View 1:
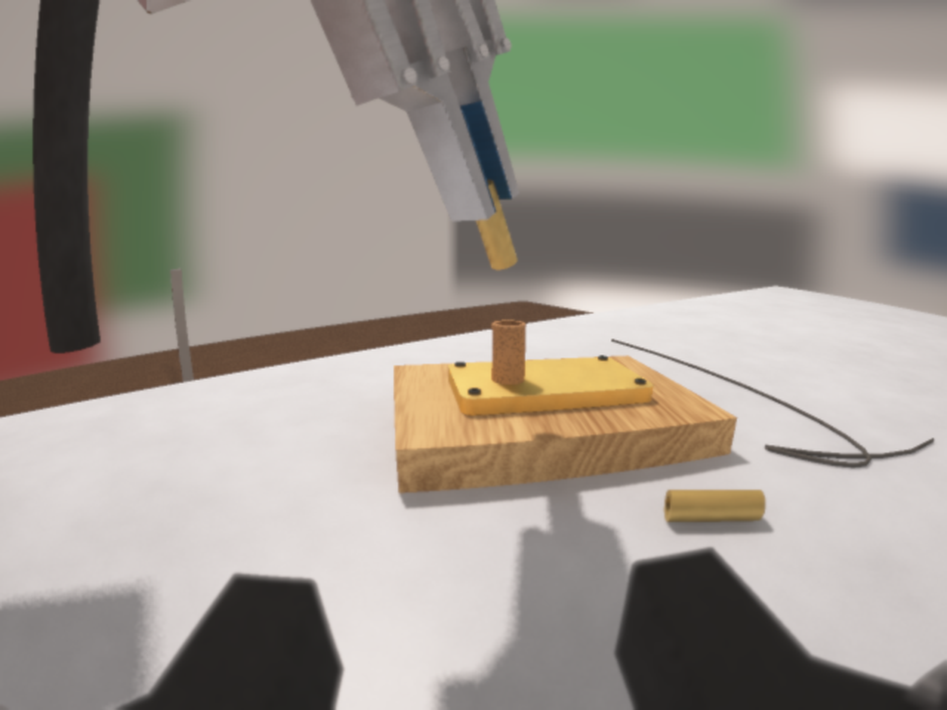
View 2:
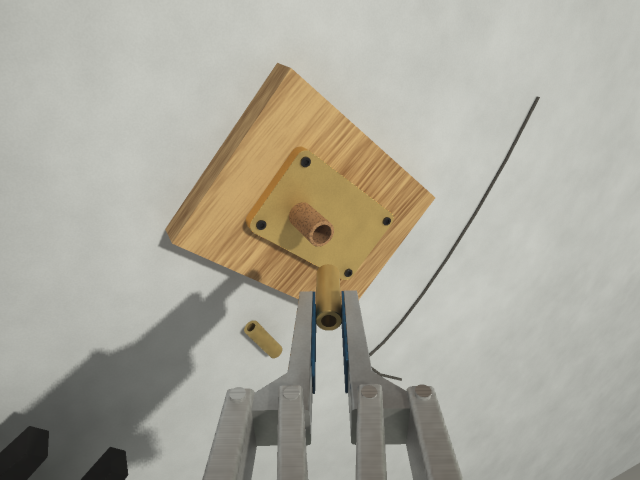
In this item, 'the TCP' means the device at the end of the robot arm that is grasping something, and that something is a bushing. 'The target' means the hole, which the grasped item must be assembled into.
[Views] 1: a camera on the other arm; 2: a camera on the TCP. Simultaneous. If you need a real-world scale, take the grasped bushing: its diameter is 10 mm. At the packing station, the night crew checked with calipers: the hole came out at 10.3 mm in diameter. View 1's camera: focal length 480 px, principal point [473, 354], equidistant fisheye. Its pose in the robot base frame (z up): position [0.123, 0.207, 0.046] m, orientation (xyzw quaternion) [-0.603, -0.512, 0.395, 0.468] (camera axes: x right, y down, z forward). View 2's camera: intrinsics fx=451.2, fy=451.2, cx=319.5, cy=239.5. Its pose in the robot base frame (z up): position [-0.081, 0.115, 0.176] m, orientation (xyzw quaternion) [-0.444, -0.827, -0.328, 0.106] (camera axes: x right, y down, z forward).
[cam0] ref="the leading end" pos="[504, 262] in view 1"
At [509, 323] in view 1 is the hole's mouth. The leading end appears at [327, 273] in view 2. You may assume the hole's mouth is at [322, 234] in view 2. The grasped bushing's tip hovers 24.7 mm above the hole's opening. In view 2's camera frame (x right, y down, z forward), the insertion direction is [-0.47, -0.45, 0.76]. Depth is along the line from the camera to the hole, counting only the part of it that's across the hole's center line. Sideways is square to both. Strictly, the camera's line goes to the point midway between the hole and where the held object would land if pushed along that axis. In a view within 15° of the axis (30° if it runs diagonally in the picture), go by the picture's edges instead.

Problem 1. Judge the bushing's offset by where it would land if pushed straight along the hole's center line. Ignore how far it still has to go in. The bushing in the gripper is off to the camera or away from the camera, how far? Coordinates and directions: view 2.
To the camera, 2.7 mm.
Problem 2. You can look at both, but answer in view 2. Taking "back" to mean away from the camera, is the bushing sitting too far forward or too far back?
too far forward
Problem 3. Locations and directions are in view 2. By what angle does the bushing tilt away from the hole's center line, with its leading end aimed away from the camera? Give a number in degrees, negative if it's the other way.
18
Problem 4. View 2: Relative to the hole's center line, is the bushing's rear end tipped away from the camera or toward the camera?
toward
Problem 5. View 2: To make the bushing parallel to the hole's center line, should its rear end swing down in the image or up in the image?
up
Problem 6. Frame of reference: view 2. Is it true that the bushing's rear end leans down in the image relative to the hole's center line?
yes
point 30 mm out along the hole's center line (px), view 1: [510, 247]
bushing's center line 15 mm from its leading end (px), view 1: [492, 226]
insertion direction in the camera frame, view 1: [0.00, 0.97, 0.25]
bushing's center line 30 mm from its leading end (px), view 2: [328, 319]
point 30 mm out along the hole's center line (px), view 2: [355, 265]
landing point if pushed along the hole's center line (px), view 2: [303, 247]
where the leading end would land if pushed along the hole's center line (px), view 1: [503, 328]
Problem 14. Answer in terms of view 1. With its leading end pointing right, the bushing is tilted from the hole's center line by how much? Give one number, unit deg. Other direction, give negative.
16
